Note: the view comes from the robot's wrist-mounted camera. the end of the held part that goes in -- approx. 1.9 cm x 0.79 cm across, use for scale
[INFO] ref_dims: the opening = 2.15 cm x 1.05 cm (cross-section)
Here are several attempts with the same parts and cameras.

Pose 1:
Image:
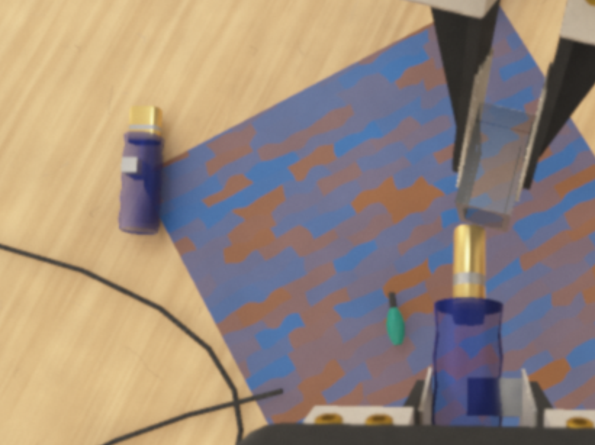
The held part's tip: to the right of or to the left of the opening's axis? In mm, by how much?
Left, 2.1 mm
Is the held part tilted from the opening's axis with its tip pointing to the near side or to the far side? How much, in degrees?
Far side, 12°
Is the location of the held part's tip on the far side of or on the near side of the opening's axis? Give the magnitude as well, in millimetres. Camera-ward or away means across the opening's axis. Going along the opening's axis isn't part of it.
Far side, 0.3 mm
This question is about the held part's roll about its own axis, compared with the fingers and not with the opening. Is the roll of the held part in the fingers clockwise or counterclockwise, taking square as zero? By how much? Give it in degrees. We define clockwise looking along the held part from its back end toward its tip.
0°
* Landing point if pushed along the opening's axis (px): (475, 216)

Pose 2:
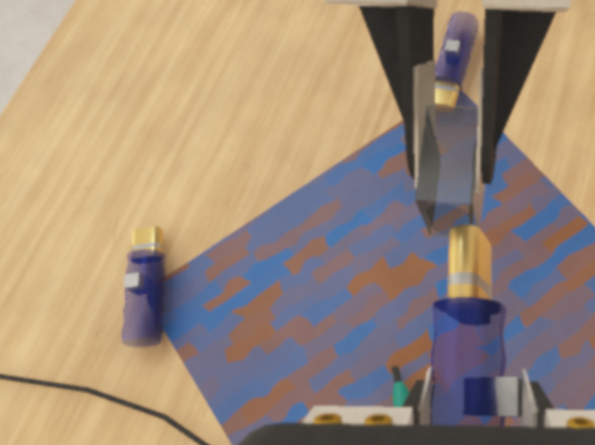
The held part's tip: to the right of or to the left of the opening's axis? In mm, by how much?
Right, 6.0 mm
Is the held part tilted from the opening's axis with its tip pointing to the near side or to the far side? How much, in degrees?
Far side, 1°
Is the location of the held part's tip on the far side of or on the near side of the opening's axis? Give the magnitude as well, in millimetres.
Far side, 3.2 mm
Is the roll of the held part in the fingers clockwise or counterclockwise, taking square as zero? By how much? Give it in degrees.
Counterclockwise, 16°
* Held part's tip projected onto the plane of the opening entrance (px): (472, 228)

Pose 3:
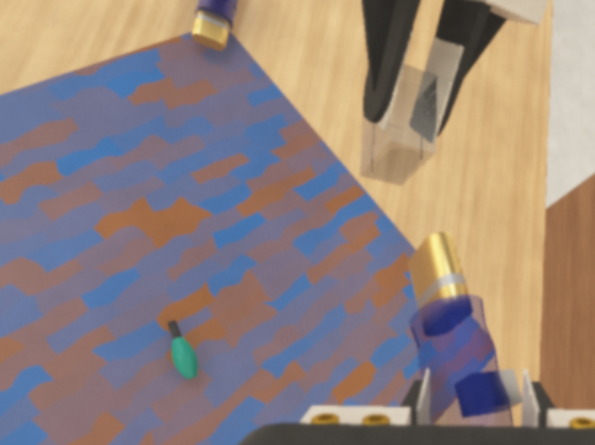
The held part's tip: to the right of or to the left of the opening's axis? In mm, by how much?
Right, 10.0 mm
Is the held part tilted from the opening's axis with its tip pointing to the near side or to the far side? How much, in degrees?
Far side, 10°
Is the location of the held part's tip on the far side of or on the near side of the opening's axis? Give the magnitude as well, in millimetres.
Near side, 8.8 mm
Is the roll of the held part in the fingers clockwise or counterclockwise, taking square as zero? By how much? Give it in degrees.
Clockwise, 29°
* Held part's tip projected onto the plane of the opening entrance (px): (431, 152)

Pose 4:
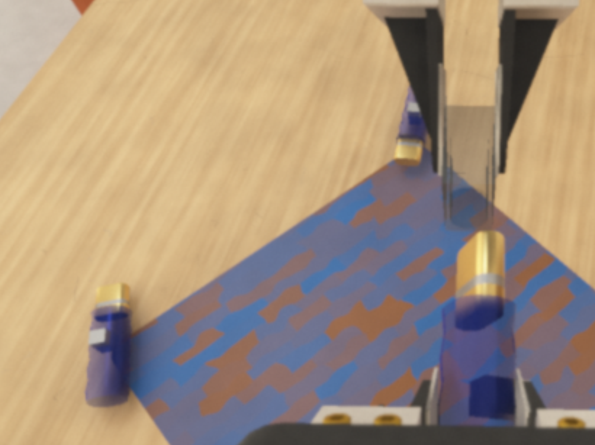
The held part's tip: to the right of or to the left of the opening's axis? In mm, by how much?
Right, 3.3 mm
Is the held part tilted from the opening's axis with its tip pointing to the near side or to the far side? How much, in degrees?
0°
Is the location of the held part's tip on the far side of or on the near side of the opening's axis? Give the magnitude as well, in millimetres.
Far side, 1.8 mm
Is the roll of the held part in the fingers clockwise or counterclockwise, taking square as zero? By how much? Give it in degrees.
Clockwise, 25°
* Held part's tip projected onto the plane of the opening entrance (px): (480, 212)

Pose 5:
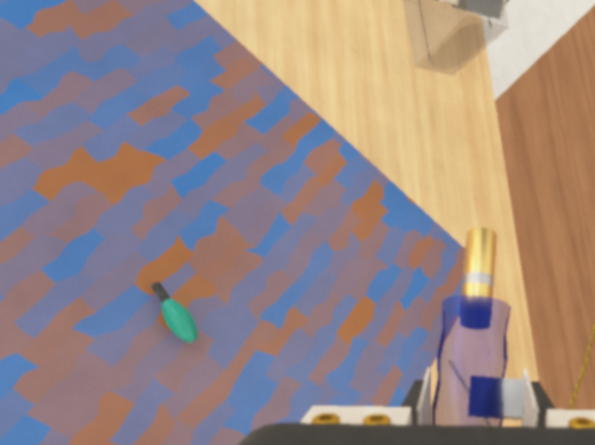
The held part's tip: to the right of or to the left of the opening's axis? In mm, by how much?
Left, 3.7 mm
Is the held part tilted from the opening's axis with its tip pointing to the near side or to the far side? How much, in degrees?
Far side, 14°
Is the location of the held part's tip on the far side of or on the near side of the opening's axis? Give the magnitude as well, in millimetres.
Far side, 1.7 mm
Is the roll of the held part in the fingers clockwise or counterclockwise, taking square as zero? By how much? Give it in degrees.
0°
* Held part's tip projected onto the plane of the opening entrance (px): (447, 54)

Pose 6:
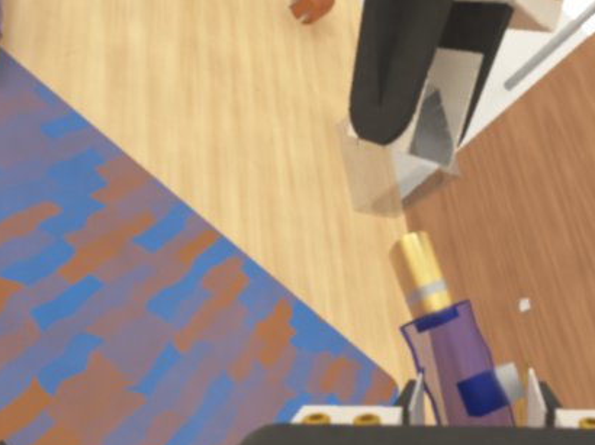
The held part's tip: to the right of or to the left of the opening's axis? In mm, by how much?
Left, 2.8 mm
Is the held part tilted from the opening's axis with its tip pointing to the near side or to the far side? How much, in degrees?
Near side, 9°
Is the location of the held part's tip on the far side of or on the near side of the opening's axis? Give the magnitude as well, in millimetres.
Far side, 2.7 mm
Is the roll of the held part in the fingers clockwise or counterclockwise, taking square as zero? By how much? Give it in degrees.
Clockwise, 20°
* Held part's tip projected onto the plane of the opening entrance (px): (396, 201)
